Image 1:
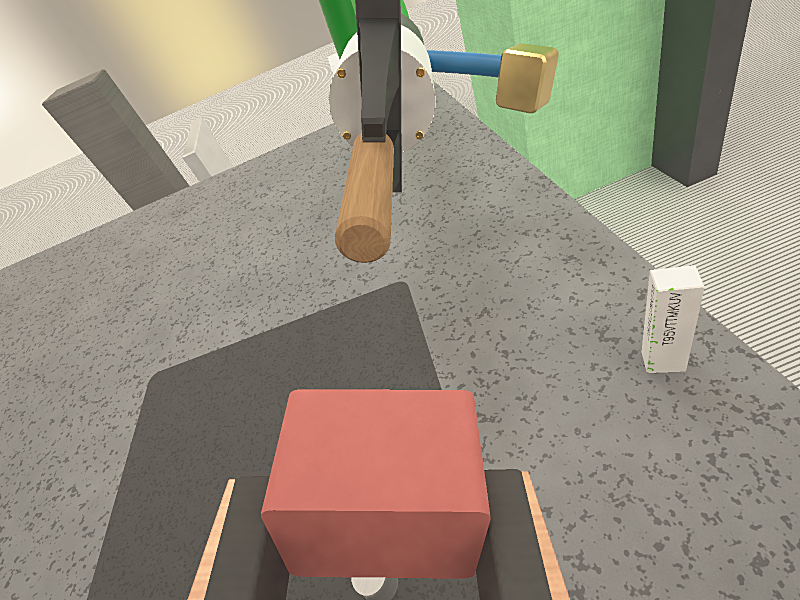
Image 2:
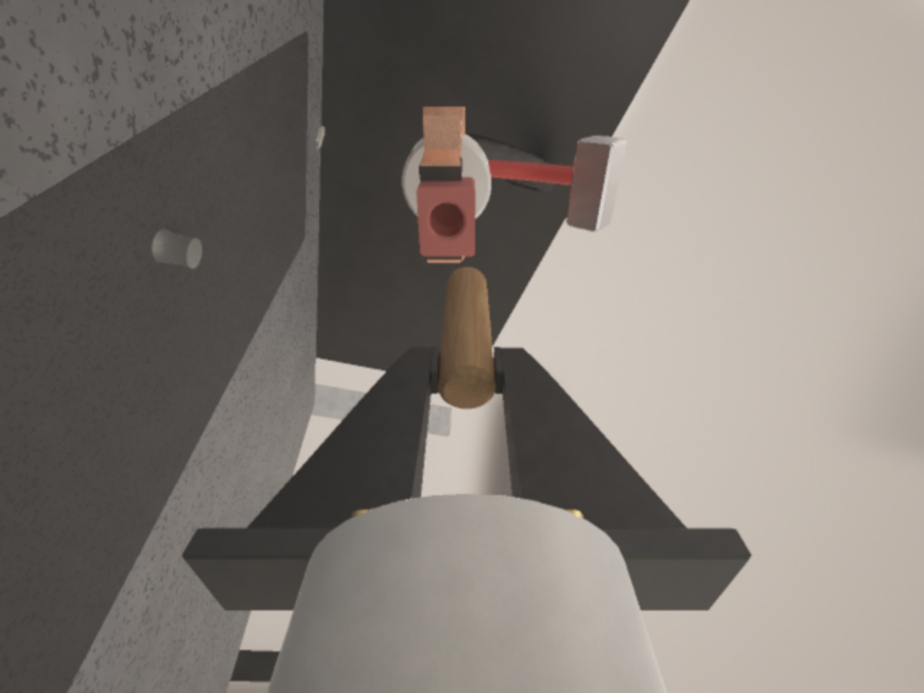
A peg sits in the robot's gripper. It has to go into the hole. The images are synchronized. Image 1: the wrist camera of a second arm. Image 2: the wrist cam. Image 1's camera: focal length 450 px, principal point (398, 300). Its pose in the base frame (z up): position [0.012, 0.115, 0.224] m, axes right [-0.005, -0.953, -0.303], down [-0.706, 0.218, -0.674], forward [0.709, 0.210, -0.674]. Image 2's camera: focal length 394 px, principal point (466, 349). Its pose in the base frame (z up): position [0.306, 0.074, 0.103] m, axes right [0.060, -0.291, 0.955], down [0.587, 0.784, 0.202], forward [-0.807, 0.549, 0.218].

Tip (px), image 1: (362, 243)
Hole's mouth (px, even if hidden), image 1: (389, 433)
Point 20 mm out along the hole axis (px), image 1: (391, 370)
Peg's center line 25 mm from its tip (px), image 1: (366, 206)
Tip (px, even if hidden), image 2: (466, 283)
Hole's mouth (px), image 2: (446, 221)
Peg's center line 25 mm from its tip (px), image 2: (466, 309)
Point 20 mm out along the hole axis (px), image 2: (444, 231)
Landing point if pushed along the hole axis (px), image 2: (466, 238)
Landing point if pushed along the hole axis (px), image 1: (341, 403)

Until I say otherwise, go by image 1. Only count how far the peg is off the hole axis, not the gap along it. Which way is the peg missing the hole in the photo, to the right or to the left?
It's missing it to the left.

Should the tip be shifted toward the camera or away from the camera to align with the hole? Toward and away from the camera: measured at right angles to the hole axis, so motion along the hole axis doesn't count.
Away

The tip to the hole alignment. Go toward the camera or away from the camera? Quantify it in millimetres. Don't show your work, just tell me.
11.1 mm away

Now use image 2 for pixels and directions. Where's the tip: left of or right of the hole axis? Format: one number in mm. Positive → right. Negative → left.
13.1
